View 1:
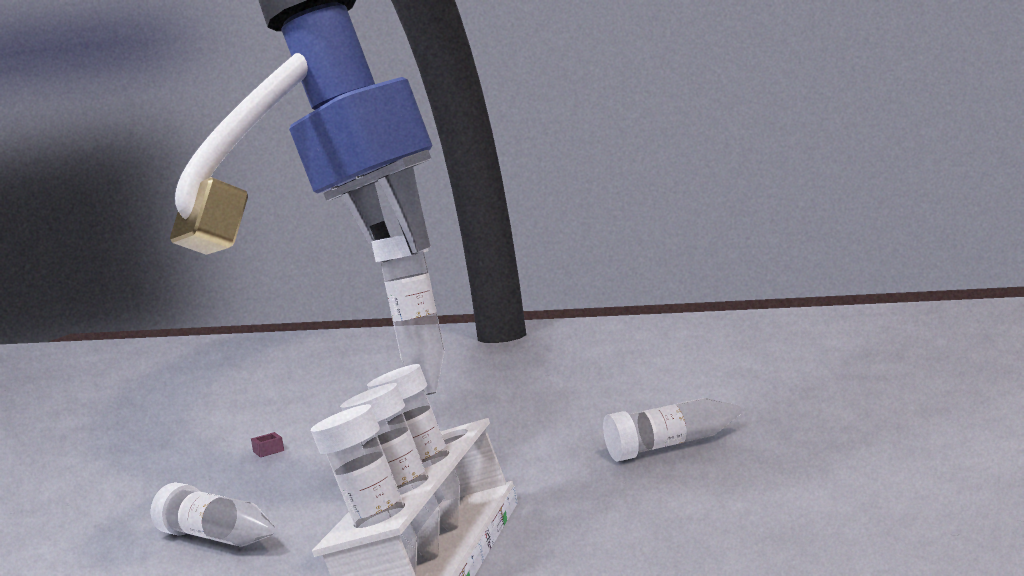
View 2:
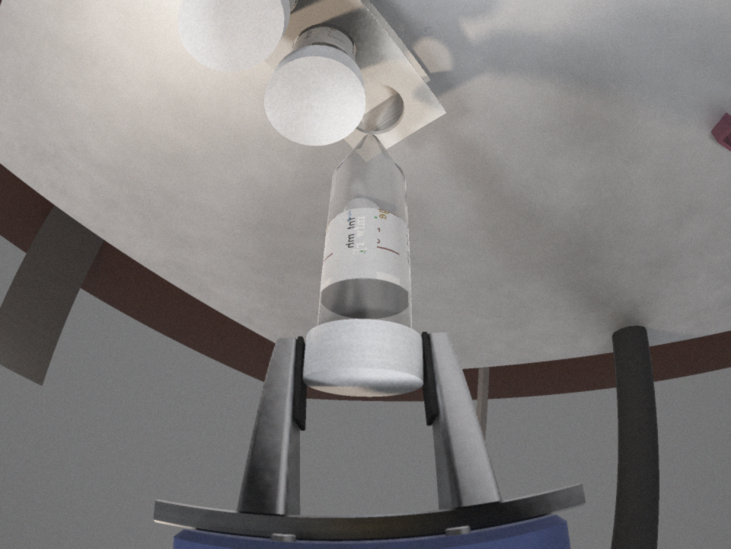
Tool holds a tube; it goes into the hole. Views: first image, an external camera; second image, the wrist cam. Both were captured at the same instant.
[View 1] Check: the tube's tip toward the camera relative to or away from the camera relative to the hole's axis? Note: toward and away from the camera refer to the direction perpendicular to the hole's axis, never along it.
toward
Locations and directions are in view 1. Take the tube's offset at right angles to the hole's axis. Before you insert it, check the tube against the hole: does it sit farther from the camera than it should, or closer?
Closer
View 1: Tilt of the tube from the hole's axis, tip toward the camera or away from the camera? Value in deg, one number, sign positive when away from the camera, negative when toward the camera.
-1
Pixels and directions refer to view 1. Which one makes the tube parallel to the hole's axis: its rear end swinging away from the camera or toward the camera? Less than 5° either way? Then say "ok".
ok
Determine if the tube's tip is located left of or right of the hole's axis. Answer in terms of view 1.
right
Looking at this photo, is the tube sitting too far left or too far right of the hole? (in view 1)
It's sitting too far right.
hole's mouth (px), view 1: [446, 438]
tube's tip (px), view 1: [431, 393]
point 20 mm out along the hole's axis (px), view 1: [435, 409]
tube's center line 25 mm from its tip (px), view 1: [422, 354]
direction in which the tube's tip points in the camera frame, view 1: [0.20, 0.98, 0.08]
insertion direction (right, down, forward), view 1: [0.35, 0.93, 0.11]
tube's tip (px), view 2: [370, 140]
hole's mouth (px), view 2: [375, 109]
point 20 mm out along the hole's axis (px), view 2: [377, 129]
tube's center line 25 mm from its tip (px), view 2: [368, 182]
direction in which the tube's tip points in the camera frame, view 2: [0.03, -0.86, 0.51]
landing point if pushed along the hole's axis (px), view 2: [367, 108]
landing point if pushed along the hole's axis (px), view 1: [448, 439]
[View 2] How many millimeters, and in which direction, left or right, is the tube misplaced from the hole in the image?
4 mm, left
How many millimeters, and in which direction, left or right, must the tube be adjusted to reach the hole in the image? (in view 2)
4 mm, right
